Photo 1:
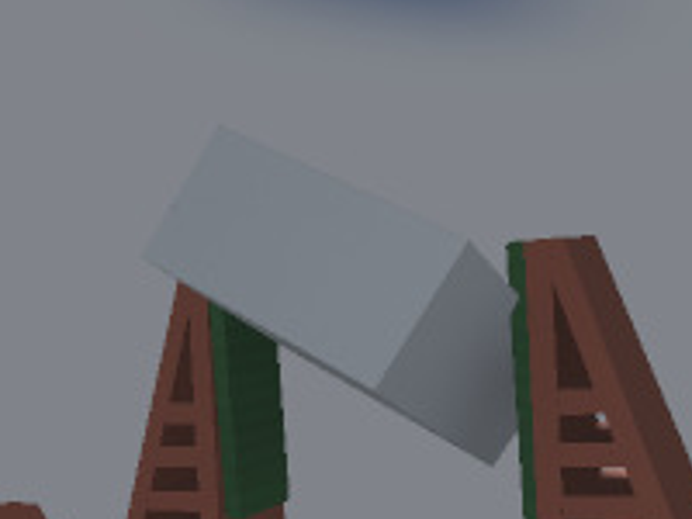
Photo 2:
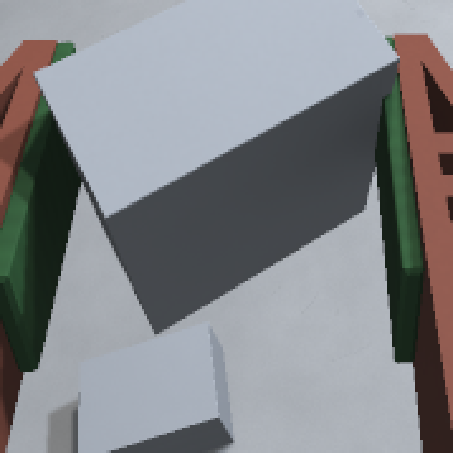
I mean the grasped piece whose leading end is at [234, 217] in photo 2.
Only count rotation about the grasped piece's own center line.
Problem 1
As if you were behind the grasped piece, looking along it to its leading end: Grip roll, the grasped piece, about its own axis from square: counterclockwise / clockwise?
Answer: counterclockwise

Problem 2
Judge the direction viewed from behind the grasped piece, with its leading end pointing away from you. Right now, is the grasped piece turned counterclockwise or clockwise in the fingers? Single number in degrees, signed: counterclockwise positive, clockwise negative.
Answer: 30
